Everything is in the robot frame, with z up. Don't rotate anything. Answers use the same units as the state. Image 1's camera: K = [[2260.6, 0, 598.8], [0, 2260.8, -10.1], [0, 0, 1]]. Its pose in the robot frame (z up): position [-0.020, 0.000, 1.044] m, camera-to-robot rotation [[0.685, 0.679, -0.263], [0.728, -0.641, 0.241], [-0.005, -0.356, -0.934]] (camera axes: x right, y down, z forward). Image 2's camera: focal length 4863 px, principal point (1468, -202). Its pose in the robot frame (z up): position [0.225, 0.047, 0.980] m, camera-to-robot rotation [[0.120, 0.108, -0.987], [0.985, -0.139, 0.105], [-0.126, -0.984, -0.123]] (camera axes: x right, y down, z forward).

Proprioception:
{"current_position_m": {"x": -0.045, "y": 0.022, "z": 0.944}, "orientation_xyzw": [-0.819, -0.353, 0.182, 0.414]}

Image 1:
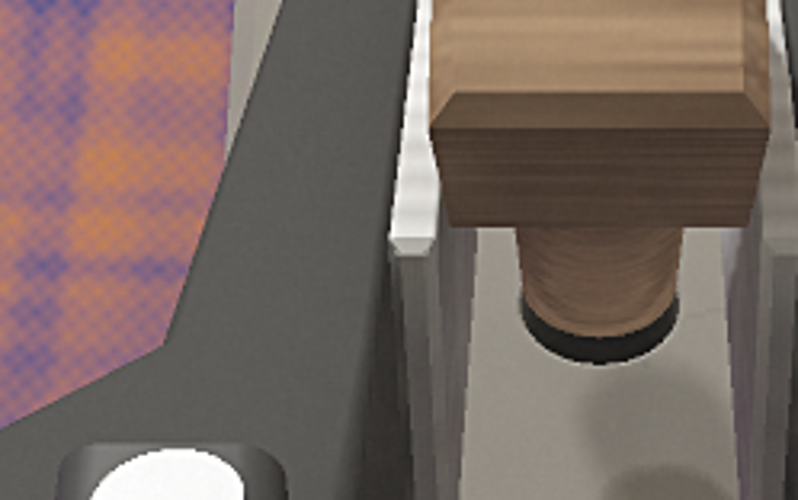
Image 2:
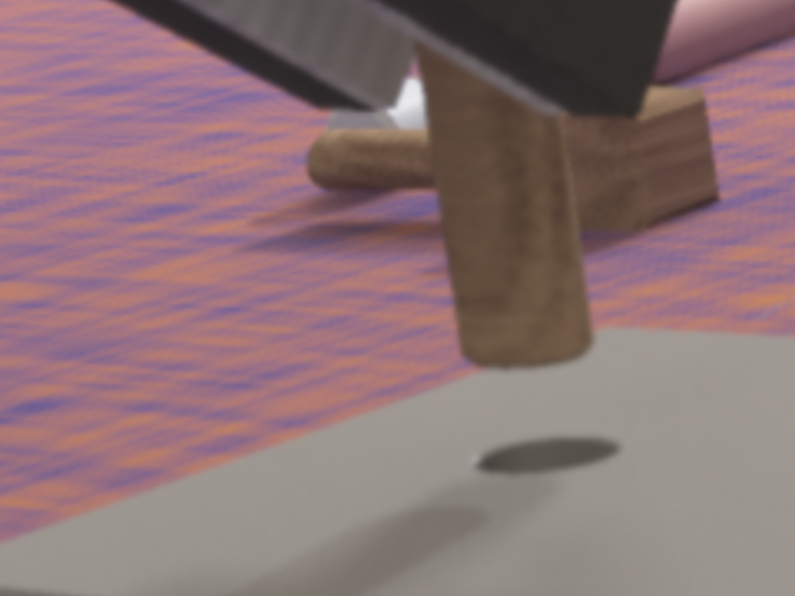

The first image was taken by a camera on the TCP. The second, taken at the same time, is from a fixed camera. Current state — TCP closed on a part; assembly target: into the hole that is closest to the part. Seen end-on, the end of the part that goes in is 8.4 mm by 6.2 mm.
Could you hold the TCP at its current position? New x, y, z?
{"x": -0.045, "y": 0.022, "z": 0.944}
